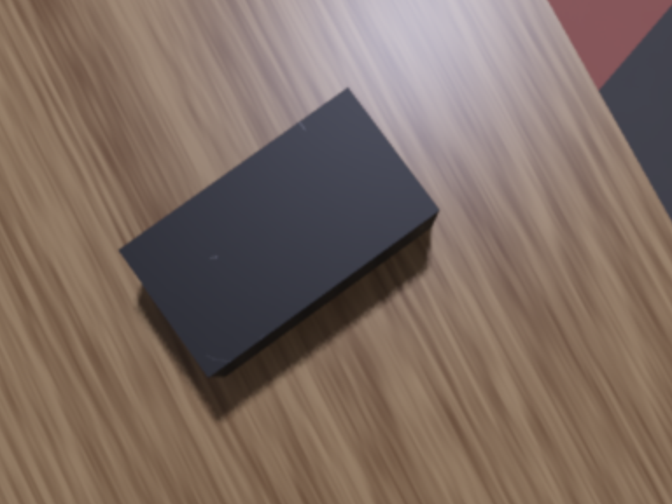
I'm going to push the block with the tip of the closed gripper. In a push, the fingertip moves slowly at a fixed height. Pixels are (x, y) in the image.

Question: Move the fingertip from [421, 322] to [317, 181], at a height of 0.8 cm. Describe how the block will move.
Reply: It slides, and turns counterclockwise by about 45° (seen from above).

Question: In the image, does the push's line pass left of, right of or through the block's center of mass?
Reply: Right of it

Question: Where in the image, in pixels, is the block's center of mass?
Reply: [284, 237]

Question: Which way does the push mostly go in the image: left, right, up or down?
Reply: up
